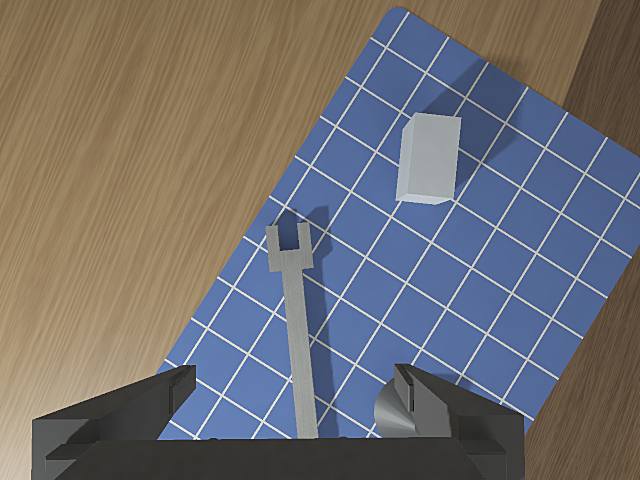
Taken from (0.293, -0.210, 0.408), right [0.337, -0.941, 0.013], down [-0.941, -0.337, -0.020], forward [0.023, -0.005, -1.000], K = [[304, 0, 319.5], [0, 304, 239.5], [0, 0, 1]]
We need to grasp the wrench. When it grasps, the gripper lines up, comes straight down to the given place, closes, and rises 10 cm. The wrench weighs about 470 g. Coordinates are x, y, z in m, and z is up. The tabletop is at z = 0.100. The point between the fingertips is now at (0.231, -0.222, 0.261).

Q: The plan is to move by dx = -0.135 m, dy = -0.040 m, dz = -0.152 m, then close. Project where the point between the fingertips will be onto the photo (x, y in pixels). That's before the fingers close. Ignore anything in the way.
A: (297, 454)

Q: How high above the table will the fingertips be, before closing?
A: 0.009 m

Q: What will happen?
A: It swings in the fingers, since they grip too far from its center of mass.

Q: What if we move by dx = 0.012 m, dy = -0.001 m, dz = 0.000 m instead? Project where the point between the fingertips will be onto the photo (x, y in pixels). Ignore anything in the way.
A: (305, 352)

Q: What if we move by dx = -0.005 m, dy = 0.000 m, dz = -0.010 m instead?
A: (293, 376)

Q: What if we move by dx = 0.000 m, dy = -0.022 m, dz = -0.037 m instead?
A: (333, 361)

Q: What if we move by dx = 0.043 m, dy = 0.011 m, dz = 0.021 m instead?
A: (303, 289)
